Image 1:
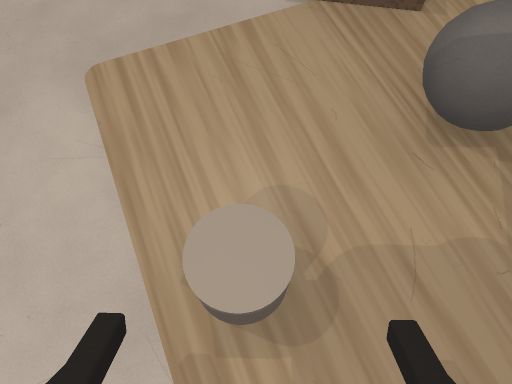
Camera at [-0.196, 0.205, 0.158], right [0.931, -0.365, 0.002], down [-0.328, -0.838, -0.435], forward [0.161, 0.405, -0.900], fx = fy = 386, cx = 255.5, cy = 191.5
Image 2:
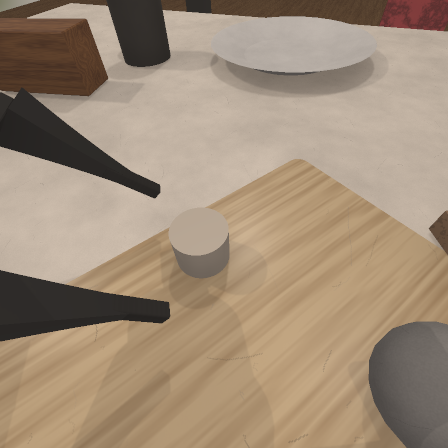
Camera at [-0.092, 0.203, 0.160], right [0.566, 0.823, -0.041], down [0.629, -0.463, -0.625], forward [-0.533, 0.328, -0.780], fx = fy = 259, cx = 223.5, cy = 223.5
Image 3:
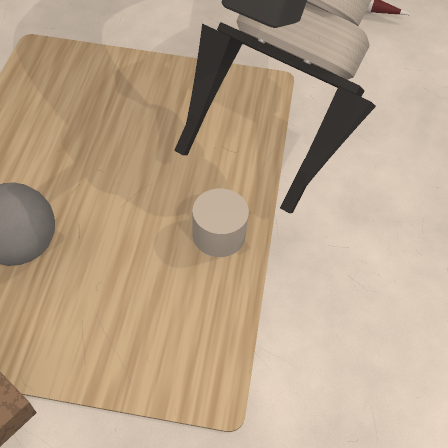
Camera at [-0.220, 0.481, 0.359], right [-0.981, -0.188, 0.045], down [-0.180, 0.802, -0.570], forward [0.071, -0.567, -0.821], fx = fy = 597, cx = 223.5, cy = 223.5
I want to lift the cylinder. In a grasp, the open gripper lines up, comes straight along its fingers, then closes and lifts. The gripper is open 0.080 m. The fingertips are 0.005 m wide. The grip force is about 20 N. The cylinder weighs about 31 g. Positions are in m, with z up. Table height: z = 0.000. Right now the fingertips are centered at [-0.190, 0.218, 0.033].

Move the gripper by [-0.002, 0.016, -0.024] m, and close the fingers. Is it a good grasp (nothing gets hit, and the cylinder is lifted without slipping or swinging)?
Yes
